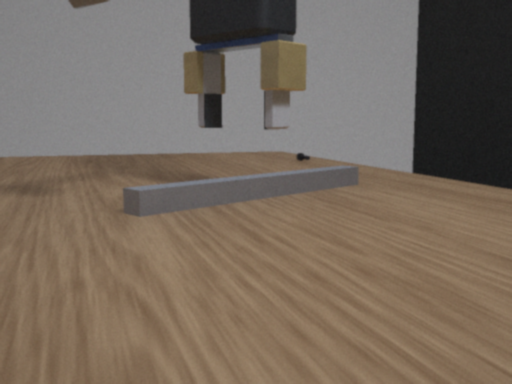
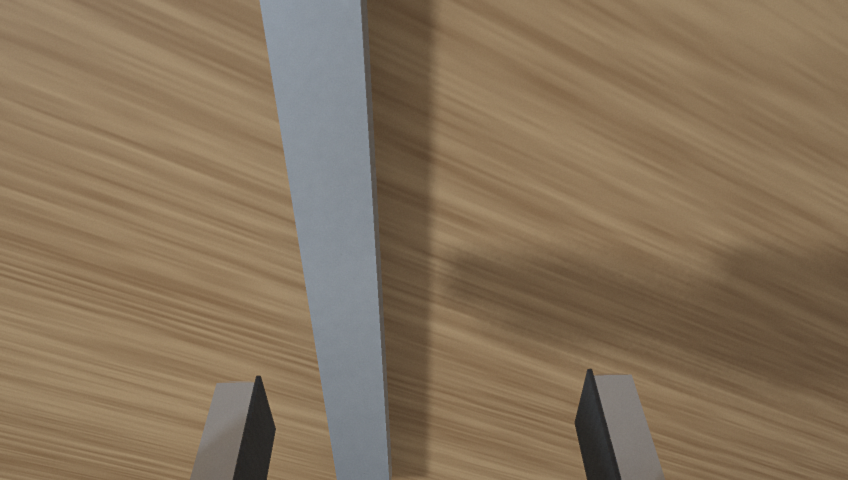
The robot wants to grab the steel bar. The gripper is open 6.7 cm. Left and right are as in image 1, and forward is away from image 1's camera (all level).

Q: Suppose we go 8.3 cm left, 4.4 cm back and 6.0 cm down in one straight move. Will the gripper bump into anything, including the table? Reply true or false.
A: true
